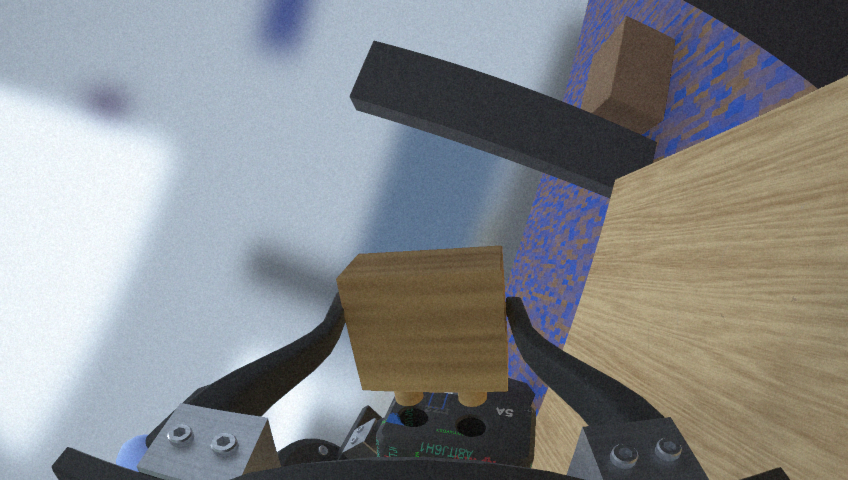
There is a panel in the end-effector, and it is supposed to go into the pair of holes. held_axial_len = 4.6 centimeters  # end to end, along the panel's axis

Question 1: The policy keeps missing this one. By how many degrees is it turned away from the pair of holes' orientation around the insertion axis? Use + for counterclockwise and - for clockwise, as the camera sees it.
4°
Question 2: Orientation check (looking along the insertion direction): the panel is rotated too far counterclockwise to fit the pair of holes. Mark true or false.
True
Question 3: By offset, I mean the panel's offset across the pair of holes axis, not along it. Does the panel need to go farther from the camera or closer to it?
Farther from the camera, by 4.5 mm.
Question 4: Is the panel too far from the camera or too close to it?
Too close to the camera, by 4.5 mm.
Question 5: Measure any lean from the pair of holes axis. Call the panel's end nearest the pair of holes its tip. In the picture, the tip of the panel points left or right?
right
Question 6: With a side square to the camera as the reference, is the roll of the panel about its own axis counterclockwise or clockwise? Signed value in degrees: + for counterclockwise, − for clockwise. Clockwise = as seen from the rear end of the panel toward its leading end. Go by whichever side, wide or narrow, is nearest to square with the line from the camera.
-13
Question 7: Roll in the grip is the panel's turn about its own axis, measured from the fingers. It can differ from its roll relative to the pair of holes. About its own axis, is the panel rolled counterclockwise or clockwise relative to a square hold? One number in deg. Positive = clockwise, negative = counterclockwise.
9
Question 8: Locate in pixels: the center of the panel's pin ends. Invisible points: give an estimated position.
[440, 399]
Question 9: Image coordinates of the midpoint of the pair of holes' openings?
[442, 420]
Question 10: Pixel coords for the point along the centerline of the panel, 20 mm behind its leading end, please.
[433, 345]
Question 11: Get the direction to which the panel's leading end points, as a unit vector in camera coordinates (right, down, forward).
[0.12, 0.94, 0.31]
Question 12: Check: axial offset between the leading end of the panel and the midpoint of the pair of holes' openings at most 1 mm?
No
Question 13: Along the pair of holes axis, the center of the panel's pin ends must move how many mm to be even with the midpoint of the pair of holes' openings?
13.6 mm
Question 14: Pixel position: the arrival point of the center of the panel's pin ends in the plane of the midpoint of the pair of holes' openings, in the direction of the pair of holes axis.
[439, 429]
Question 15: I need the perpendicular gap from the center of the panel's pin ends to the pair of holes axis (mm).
4.6
